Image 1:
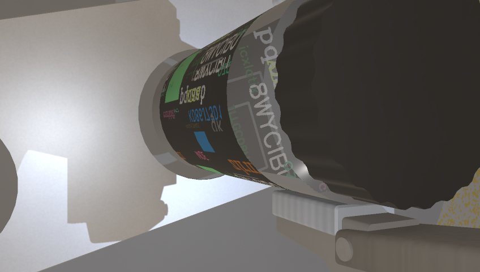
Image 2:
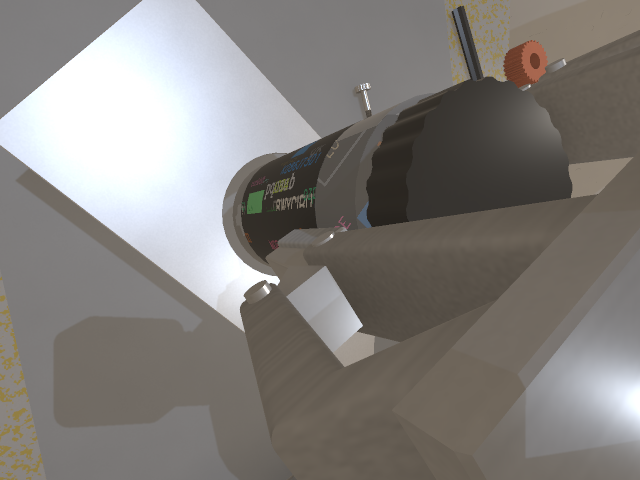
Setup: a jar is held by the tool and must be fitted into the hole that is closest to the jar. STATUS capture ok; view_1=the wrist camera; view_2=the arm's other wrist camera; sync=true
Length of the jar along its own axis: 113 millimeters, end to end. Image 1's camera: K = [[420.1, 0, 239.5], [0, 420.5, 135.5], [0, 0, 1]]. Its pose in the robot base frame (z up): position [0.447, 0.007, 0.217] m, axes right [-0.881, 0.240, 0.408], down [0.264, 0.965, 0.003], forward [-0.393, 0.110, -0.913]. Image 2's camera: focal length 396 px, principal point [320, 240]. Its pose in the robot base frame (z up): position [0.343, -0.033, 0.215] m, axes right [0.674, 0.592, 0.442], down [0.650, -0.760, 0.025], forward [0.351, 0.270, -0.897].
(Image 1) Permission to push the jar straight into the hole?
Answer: Yes. It's lined up and straight, so slide it straight in.
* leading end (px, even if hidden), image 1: [207, 112]
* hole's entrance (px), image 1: [204, 114]
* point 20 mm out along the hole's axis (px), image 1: [221, 112]
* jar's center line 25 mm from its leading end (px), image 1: [229, 108]
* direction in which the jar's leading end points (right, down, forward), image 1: [-0.40, 0.00, 0.91]
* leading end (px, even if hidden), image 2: [284, 215]
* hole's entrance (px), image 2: [284, 214]
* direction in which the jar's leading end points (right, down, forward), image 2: [-0.45, -0.03, 0.90]
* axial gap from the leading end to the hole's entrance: 3 mm
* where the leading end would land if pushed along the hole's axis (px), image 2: [282, 215]
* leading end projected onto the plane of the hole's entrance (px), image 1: [204, 112]
